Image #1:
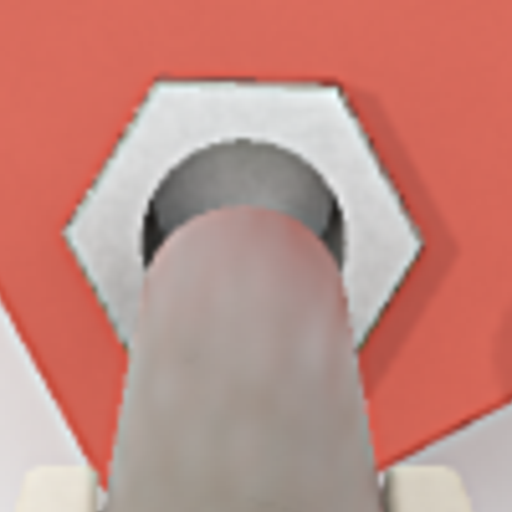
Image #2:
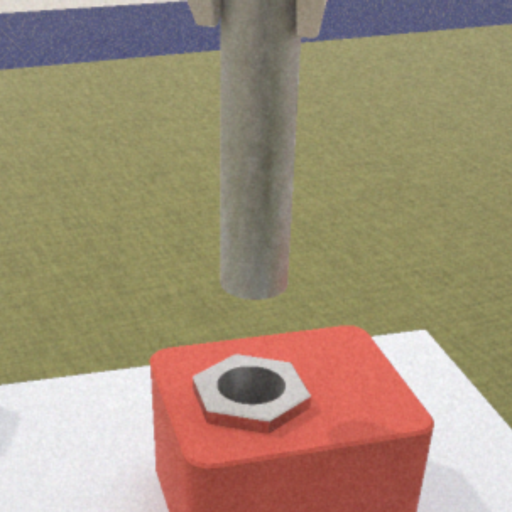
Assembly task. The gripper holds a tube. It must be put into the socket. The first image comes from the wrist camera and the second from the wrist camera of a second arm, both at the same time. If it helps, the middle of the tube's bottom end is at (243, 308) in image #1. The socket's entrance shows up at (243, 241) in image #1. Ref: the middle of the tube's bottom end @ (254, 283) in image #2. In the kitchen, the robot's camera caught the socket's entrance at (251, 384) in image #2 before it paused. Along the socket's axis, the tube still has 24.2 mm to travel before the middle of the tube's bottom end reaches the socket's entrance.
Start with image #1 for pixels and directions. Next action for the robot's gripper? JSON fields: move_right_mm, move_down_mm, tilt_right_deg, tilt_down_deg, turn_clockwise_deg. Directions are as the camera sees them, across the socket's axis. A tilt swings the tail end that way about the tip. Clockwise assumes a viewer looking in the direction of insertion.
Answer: {"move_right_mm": 0.1, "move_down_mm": -0.1, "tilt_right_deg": 0, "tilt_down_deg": -1, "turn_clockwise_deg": 0}
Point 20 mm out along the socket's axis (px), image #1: (244, 294)
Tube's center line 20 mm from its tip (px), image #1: (243, 381)
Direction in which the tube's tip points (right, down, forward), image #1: [0.03, -0.04, 1.00]
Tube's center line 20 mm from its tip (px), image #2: (256, 184)
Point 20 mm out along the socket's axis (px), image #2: (254, 302)
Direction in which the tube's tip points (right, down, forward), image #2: [-0.03, 0.77, 0.63]
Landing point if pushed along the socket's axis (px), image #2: (250, 384)
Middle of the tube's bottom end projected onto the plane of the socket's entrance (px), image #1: (242, 242)
